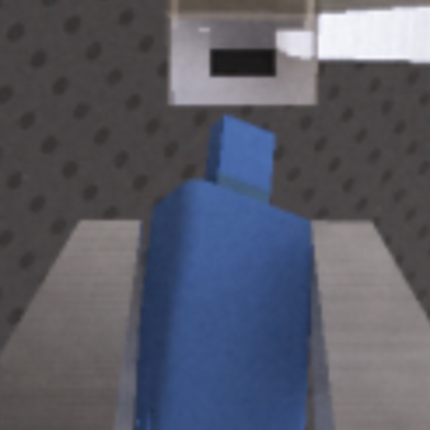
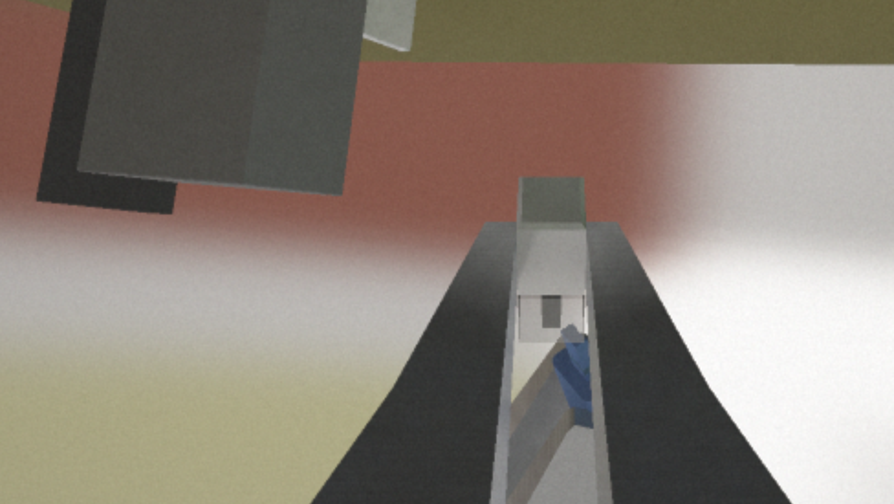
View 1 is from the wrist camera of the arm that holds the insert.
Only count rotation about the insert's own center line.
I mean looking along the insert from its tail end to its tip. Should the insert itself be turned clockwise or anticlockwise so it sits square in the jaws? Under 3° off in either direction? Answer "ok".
anticlockwise
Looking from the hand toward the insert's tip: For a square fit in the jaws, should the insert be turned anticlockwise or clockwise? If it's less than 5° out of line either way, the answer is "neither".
anticlockwise
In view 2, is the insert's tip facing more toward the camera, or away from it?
toward
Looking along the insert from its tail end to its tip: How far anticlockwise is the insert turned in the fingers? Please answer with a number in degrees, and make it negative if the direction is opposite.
-31
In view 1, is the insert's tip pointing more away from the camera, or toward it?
away
